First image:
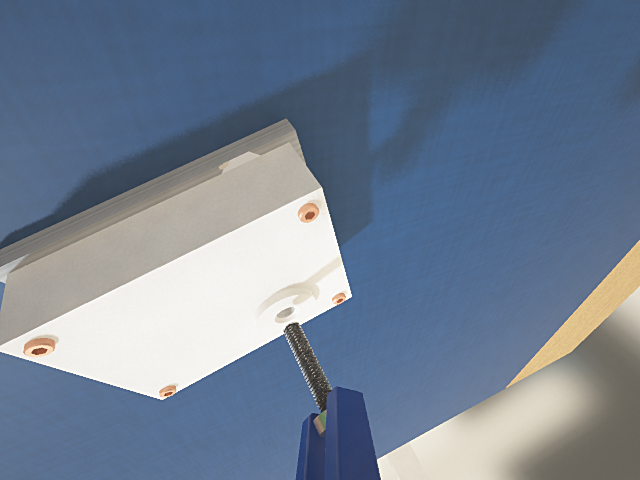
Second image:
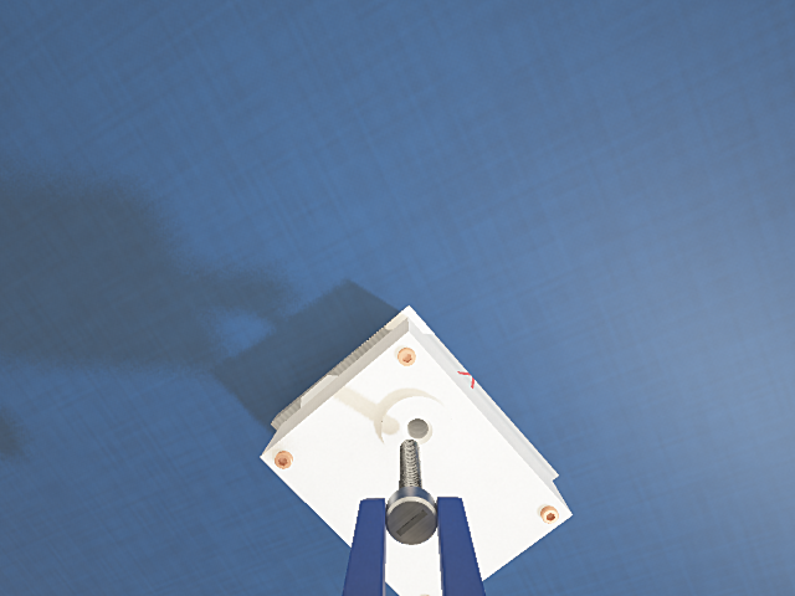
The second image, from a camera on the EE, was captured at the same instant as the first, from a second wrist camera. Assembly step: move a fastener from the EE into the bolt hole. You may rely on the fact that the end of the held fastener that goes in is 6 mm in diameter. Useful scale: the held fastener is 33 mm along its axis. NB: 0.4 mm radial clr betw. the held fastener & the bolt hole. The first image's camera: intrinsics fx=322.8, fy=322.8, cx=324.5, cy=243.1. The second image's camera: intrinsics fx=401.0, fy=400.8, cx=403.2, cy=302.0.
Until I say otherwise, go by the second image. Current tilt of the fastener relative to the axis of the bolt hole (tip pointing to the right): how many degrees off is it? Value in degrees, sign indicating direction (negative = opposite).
0

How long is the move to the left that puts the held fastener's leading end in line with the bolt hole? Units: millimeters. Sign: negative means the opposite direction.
-3

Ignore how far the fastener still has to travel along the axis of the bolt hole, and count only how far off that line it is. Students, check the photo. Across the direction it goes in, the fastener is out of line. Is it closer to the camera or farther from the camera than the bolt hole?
Farther

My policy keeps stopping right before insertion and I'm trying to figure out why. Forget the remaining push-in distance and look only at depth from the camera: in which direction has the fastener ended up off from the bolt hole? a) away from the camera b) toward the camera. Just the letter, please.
a

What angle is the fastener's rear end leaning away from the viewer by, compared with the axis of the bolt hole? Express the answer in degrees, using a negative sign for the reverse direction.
-2

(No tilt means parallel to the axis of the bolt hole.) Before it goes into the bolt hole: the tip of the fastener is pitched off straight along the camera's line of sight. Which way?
Away from the lens
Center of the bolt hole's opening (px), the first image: [287, 315]
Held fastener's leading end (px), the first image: [290, 326]
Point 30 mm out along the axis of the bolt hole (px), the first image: [324, 399]
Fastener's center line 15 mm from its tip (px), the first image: [310, 368]
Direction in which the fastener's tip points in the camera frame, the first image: [-0.46, -0.69, 0.56]
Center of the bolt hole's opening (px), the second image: [417, 430]
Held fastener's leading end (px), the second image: [409, 448]
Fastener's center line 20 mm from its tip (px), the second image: [410, 488]
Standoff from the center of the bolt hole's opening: 6 mm
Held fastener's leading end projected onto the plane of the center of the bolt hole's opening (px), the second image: [409, 437]
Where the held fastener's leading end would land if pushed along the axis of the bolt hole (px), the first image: [284, 311]
